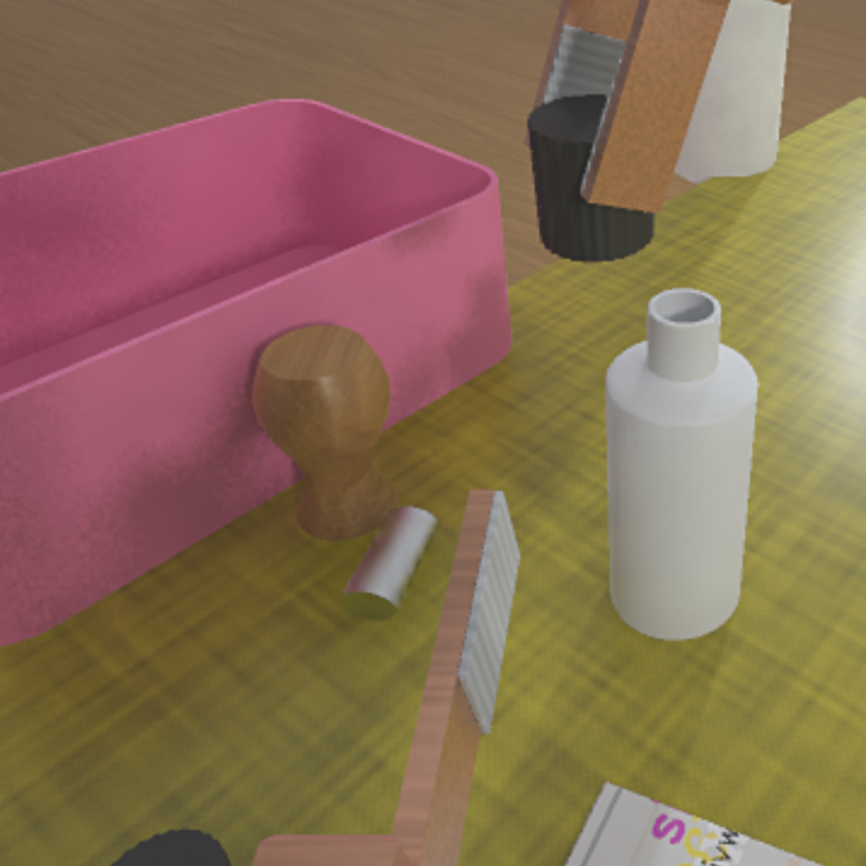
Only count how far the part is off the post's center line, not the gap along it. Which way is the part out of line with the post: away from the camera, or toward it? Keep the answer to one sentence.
It is out of line toward the camera.
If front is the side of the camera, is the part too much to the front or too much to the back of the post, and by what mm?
Too much to the front, 12.5 mm.
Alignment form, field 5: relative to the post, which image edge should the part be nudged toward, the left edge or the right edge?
Right edge
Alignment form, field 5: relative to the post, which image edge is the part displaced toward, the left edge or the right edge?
Left edge
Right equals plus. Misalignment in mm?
-19.6 mm
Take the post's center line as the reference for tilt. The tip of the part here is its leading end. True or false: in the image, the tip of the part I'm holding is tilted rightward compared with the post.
True
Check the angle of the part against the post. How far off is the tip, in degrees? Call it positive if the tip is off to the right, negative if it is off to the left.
+2°
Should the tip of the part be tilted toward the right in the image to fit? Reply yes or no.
no
